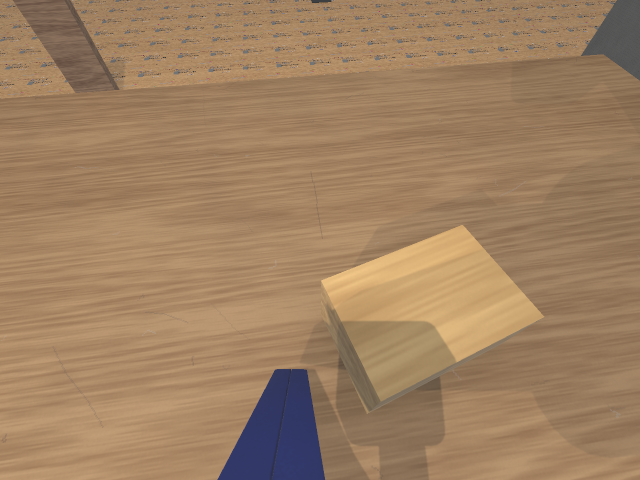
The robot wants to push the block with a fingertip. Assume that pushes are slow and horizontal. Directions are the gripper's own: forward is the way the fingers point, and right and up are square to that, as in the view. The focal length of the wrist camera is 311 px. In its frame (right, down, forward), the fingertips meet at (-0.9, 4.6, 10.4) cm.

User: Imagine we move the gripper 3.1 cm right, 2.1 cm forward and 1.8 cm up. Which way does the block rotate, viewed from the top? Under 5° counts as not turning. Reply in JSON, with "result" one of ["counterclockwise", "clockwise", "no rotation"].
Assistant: {"result": "clockwise"}

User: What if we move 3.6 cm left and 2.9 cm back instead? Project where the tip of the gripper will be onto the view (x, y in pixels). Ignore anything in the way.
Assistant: (132, 455)

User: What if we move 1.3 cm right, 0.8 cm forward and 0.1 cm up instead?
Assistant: (330, 359)

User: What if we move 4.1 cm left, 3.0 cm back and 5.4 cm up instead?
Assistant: (68, 241)
